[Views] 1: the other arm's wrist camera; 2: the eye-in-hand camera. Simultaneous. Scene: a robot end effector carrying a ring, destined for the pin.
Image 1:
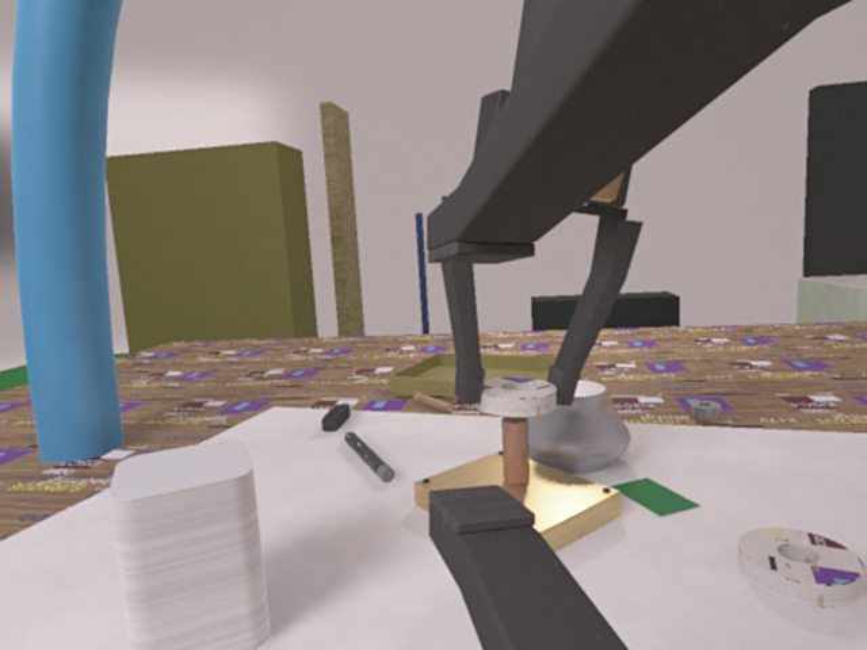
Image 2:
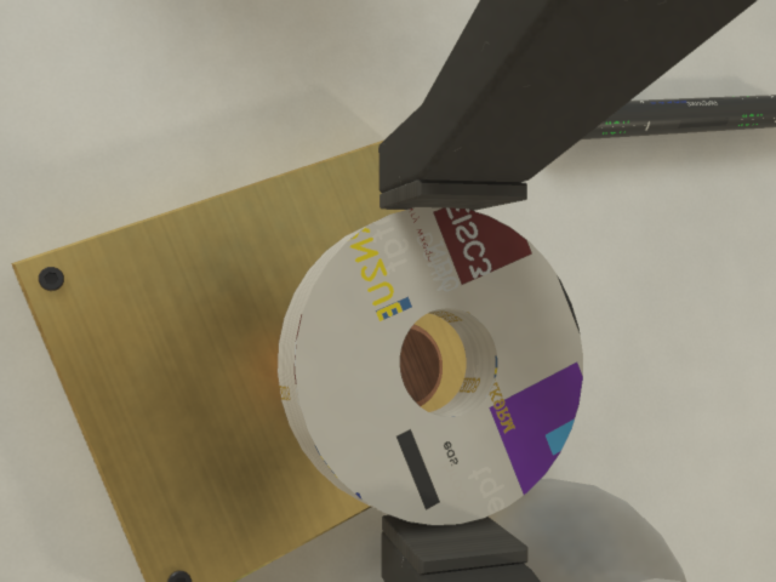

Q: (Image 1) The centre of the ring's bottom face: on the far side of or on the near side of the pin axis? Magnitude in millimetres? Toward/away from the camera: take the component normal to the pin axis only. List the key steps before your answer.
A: Image 1: leading end at (514, 404), pin at (514, 417)
Image 2: leading end at (421, 362), pin at (405, 365)
Let g be the gap along the axis, d the offset away from image 1's camera, and s the offset to the right in image 1
s ≈ 0.1 mm
In image 1 it looks 7.5 mm out along the axis: 0.95 g + 0.3 d = 7.5
In image 2 it looks 2.6 mm out along the axis: 0.4 g + 0.81 d - 0.43 s = 2.6
Solving: g = 8.1 mm, d = -0.8 mm
Final answer: 0.8 mm to the near side
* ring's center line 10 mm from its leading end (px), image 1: (514, 388)
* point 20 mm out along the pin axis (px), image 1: (513, 384)
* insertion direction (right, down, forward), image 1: [0.06, 0.99, 0.14]
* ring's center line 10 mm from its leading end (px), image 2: (447, 362)
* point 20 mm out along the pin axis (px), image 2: (459, 359)
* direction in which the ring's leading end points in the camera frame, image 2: [-0.36, 0.09, 0.93]
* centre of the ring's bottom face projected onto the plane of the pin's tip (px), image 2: (401, 364)
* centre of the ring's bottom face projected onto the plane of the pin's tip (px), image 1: (514, 418)

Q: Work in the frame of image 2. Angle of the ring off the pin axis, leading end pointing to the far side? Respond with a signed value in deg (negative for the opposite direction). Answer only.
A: 1

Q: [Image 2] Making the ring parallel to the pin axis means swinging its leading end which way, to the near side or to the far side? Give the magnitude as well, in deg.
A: 1° to the near side

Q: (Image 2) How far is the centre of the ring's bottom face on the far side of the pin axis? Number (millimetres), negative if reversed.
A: -0.7

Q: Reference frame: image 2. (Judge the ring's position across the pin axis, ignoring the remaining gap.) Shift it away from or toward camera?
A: Away
